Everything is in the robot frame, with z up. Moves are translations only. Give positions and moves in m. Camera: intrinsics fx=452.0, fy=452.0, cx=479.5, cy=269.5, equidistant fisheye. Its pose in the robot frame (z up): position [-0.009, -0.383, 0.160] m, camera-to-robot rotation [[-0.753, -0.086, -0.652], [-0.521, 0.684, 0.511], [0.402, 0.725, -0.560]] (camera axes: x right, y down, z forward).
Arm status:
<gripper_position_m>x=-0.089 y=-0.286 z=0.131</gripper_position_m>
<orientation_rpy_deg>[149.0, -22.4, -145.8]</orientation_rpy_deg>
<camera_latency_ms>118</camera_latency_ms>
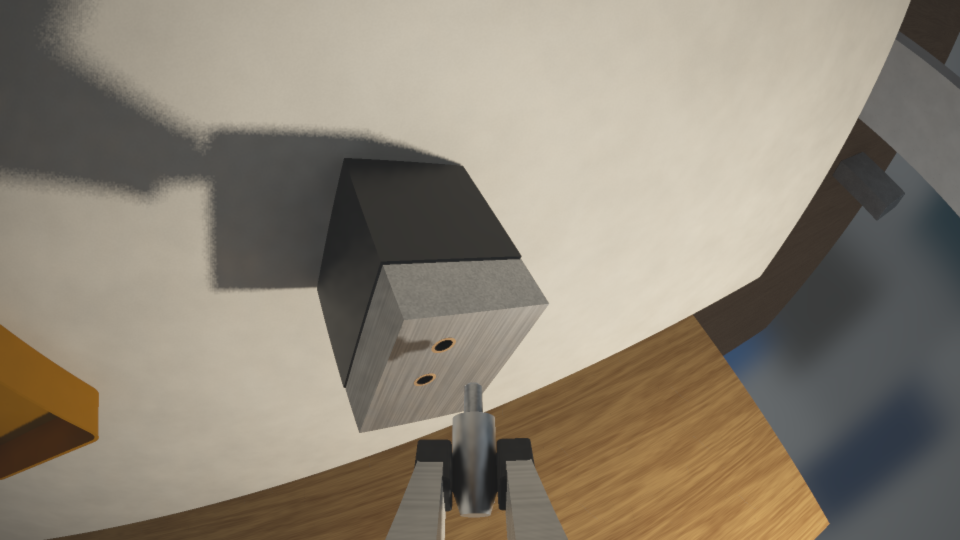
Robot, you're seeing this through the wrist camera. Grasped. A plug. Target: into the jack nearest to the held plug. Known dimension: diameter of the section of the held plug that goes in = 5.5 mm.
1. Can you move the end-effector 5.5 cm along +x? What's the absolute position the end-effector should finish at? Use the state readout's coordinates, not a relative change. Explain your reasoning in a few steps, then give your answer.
Now at x=-0.089 y=-0.286 z=0.131
Move by x=0.055 y=0.000 z=0.000
x: -0.089 + 0.055 = -0.034
y: -0.286 + 0.000 = -0.286
z: 0.131 + 0.000 = 0.131
Final answer: x=-0.034 y=-0.286 z=0.131
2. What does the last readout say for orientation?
[149.0, -22.4, -145.8]
